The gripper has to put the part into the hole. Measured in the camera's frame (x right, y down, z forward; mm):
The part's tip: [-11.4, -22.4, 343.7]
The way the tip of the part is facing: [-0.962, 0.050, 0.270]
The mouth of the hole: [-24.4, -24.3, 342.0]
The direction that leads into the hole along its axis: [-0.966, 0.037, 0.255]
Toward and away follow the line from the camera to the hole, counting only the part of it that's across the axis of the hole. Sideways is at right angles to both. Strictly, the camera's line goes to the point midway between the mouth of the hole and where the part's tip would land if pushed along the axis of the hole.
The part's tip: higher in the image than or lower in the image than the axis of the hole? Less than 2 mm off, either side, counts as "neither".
lower
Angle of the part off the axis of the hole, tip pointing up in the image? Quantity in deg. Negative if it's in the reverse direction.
-1
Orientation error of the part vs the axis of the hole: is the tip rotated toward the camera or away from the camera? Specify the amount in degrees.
away, 1°
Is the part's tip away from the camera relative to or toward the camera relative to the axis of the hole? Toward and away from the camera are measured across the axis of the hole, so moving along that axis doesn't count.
away
